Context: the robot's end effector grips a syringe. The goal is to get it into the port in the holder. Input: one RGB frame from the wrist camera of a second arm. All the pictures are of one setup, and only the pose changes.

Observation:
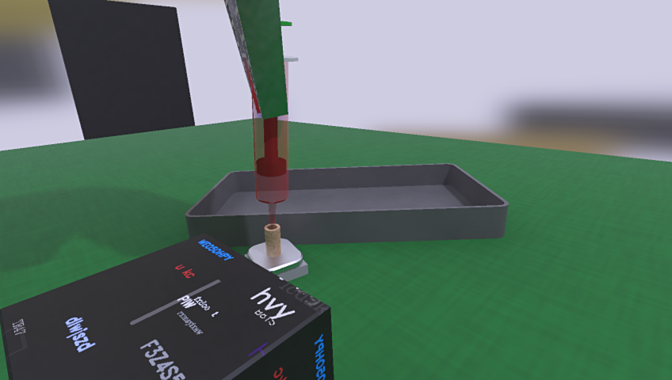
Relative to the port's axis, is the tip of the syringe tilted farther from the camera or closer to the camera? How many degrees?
farther, 2.3 deg
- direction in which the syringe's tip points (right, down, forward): [-0.05, 0.92, 0.39]

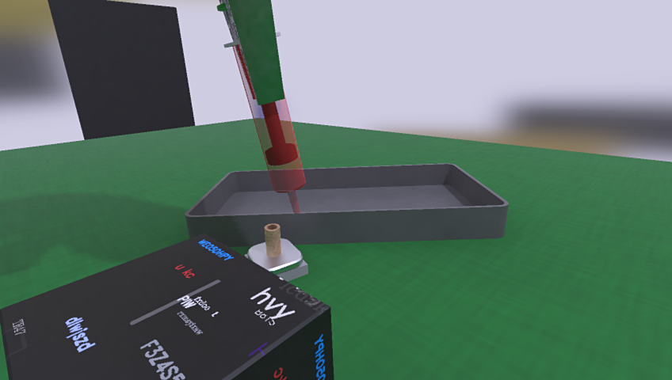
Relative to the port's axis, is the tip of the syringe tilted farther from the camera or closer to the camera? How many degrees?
farther, 1.6 deg
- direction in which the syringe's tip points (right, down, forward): [0.19, 0.89, 0.40]
